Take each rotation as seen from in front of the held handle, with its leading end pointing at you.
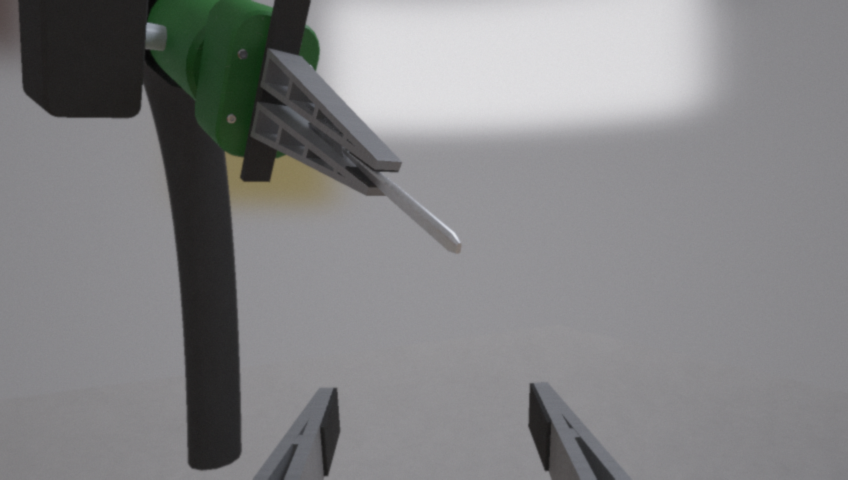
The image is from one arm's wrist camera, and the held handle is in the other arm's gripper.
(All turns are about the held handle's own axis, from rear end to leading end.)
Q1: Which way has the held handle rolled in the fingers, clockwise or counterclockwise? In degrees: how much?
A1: Counterclockwise, 27.4 deg
